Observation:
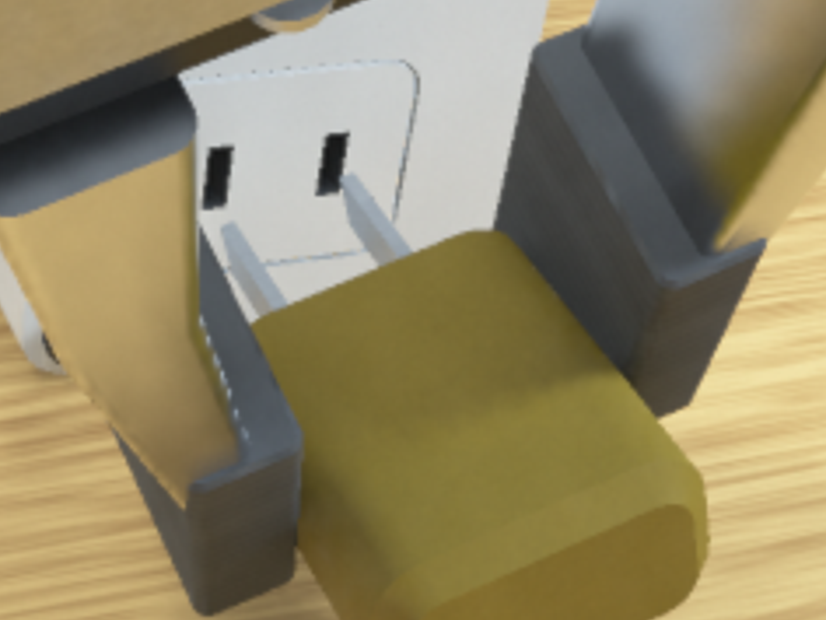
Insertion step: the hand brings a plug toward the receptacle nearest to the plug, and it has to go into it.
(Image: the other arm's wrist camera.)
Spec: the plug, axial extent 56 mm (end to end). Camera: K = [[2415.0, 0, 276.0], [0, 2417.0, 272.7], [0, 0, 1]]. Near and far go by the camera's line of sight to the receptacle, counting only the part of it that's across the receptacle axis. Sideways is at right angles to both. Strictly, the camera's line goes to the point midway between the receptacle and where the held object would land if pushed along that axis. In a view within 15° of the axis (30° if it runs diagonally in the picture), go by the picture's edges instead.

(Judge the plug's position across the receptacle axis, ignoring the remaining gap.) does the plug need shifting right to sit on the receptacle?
yes

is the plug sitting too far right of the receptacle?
no

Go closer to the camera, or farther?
Farther.

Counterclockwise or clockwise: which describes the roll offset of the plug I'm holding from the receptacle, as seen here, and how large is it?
Counterclockwise, 19°.

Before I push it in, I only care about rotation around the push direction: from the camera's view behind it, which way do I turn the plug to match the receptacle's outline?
Clockwise
